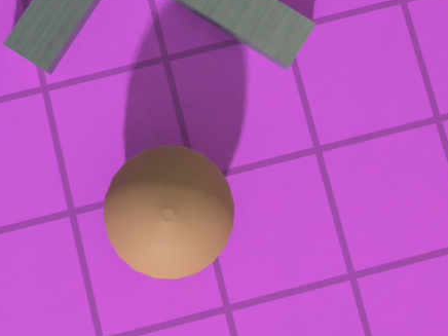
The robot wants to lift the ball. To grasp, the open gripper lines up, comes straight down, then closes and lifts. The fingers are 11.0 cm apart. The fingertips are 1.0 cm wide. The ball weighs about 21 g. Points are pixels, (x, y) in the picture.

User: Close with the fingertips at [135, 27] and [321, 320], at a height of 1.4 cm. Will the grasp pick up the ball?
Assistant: No.
